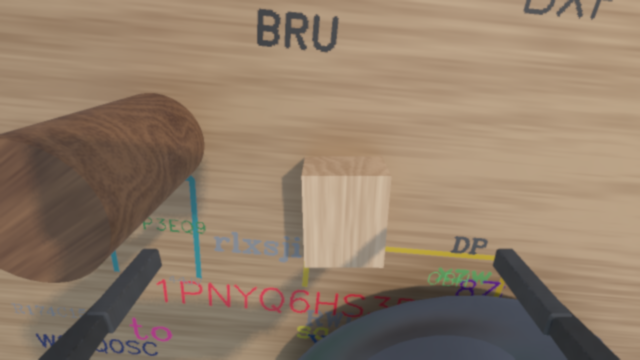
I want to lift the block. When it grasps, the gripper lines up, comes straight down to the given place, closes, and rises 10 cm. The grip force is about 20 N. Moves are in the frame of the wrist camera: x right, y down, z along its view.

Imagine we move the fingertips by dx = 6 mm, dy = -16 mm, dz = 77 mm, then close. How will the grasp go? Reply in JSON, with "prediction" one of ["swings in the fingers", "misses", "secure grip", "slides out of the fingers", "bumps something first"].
{"prediction": "secure grip"}

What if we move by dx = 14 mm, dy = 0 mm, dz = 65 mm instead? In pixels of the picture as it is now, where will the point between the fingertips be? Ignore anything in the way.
(350, 228)

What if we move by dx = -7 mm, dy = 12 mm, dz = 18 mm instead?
(306, 277)

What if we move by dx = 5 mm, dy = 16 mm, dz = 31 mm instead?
(335, 276)

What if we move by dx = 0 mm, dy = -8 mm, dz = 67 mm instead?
(323, 212)

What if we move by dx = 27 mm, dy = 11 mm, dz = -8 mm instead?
(413, 298)

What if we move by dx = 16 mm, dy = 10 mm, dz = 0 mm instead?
(375, 287)

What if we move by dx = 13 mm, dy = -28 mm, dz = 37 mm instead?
(354, 175)
